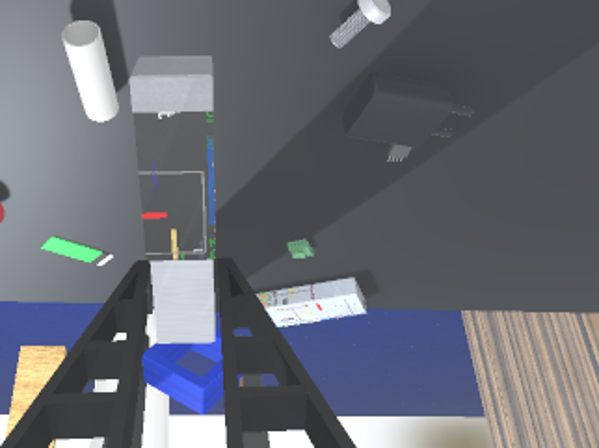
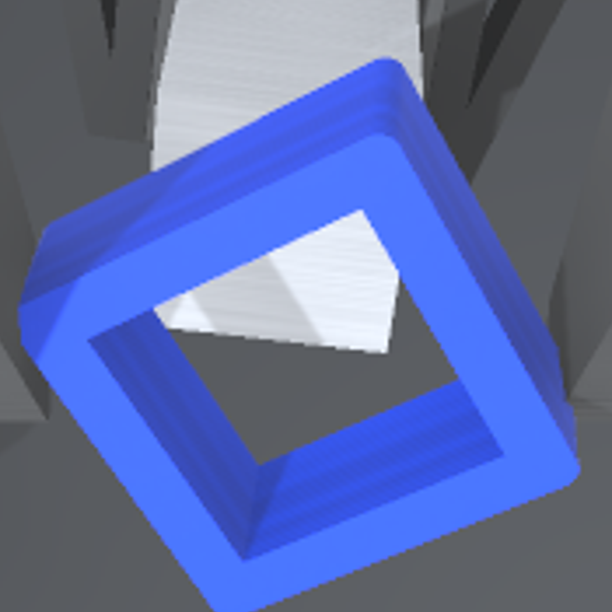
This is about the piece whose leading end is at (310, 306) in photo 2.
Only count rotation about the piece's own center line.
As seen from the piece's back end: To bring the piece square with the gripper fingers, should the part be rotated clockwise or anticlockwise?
clockwise
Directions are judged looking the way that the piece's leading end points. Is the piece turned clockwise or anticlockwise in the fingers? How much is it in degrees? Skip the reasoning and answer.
29° anticlockwise
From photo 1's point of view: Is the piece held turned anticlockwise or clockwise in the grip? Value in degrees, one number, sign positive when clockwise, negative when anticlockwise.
+29
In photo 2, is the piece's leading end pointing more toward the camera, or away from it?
away
